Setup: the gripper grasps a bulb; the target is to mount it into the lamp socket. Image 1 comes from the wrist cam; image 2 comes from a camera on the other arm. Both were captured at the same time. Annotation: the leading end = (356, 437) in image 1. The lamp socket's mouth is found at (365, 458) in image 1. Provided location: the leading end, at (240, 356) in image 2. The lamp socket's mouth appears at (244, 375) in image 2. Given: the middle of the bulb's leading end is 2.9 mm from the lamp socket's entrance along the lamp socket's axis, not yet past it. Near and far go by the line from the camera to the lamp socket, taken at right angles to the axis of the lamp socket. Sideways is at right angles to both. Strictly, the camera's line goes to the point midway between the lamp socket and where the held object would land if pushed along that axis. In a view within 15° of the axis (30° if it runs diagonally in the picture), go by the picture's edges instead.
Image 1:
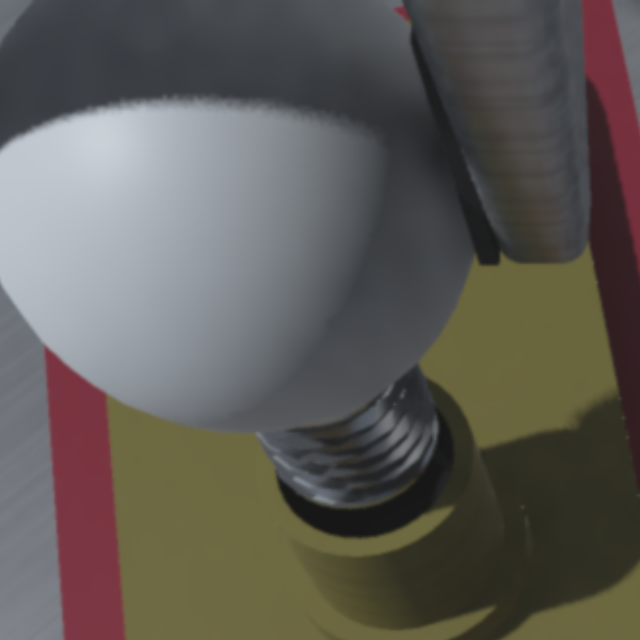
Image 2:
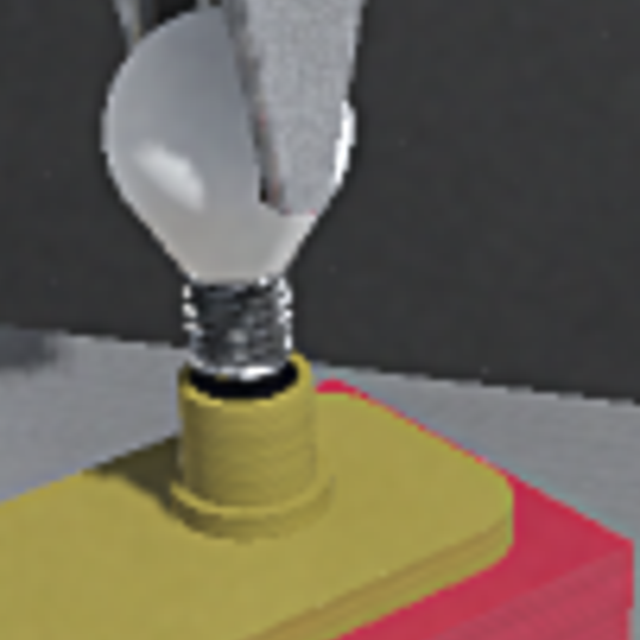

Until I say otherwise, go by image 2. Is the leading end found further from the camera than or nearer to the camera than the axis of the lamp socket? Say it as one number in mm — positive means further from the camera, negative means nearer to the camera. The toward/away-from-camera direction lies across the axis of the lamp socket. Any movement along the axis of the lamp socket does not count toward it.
-0.1
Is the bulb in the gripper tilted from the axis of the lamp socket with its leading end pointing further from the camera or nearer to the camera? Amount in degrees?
0 degrees
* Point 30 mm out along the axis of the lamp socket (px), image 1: (257, 241)
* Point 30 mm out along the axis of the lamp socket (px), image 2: (232, 166)
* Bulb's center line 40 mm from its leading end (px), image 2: (224, 71)
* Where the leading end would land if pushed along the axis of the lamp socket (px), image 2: (241, 376)
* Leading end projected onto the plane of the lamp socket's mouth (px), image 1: (365, 455)
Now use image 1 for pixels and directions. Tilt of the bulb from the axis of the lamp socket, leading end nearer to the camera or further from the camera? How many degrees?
0 degrees
